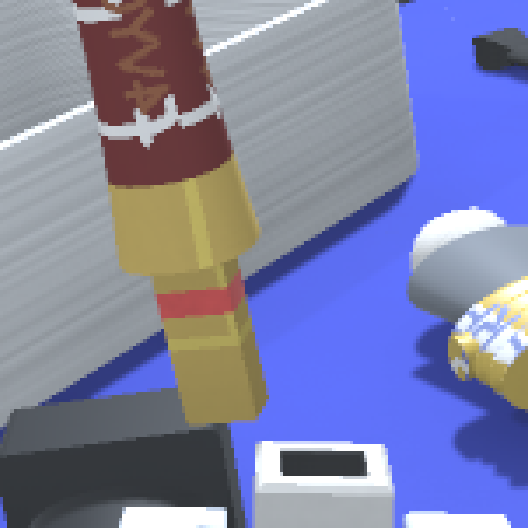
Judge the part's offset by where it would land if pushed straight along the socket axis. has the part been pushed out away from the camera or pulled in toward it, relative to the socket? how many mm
pushed out away from the camera, 4.7 mm

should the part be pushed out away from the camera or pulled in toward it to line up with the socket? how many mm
pulled in toward the camera, 4.7 mm

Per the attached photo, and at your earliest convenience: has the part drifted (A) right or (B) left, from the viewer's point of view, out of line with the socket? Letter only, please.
B

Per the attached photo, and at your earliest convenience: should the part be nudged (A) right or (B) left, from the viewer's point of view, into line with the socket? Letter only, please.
A

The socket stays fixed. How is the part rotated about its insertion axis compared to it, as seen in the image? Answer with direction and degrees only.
clockwise 16 degrees

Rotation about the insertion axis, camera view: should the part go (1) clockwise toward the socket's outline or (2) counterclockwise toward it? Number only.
2

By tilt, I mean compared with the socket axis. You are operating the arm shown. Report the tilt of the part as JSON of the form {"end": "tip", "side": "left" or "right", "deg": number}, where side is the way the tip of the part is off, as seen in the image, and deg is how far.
{"end": "tip", "side": "right", "deg": 13}

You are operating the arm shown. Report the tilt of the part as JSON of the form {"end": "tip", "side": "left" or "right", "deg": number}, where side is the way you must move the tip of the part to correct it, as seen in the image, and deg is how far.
{"end": "tip", "side": "left", "deg": 13}

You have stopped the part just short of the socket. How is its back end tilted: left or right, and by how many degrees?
Left, 13°
